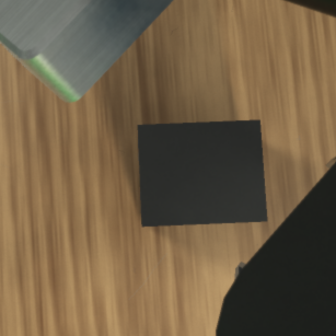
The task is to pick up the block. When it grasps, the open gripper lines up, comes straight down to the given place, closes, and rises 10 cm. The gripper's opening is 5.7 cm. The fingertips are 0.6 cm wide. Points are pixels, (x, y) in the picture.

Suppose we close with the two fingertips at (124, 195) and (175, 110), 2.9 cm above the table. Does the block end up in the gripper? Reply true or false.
false
